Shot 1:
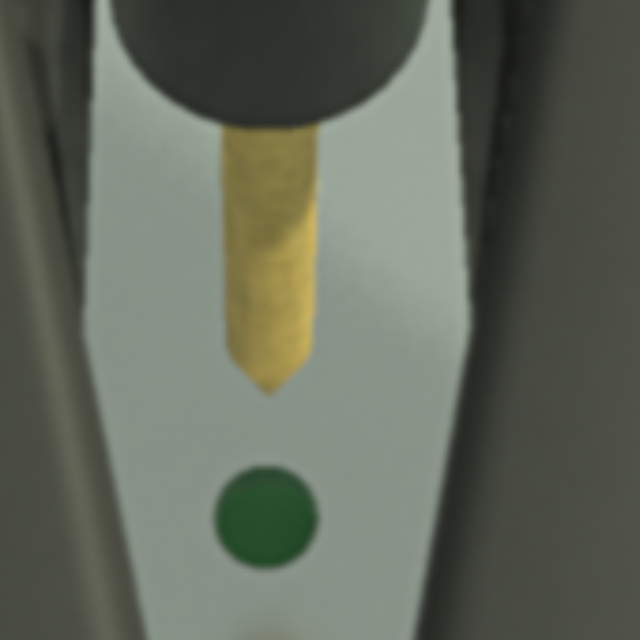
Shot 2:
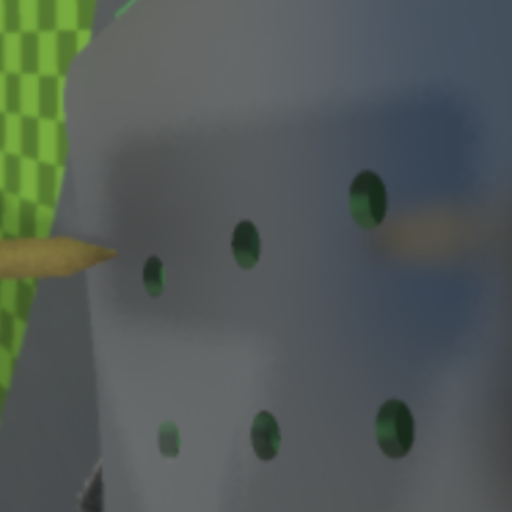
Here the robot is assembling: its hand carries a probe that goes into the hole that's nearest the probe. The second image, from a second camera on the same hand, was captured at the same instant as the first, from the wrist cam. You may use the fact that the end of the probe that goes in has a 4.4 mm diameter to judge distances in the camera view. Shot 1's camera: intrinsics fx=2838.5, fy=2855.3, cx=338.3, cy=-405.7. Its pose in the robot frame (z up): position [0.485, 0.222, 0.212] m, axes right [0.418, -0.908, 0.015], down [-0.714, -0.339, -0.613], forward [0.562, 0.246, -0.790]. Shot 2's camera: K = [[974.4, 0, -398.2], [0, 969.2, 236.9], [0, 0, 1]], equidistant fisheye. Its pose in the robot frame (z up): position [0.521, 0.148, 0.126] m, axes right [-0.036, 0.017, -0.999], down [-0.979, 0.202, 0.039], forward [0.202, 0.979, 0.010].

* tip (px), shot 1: (269, 389)
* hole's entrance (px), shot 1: (266, 517)
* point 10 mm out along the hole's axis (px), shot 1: (265, 451)
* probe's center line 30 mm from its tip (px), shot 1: (269, 120)
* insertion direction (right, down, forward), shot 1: [-0.01, 0.61, 0.79]
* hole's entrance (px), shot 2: (245, 244)
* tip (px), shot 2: (115, 254)
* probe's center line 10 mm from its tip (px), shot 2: (39, 257)
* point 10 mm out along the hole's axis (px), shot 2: (182, 248)
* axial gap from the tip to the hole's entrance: 19.8 mm
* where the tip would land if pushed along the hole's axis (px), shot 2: (248, 246)
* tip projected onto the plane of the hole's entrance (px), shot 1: (270, 525)
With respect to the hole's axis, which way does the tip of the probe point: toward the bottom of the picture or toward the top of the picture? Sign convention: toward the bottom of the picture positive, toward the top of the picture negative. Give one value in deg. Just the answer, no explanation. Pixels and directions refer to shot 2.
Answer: 0.2
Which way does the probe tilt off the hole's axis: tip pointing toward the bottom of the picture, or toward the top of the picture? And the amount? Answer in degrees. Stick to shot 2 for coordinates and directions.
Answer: down, 0.2°
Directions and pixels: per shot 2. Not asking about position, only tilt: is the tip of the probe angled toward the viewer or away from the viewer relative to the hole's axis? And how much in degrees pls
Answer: away, 0.2°
